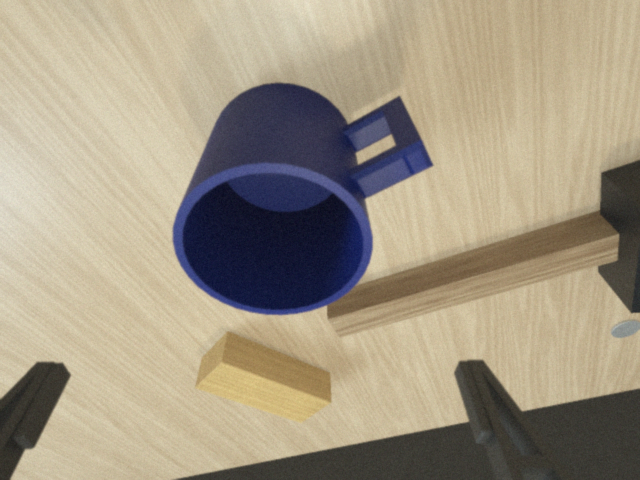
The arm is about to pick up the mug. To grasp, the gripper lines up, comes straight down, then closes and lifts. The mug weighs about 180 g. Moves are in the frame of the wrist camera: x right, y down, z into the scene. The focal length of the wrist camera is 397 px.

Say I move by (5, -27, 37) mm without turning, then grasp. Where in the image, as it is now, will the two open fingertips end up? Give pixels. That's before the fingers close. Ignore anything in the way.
(149, 257) and (435, 258)

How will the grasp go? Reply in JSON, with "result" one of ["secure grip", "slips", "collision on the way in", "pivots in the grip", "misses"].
{"result": "misses"}
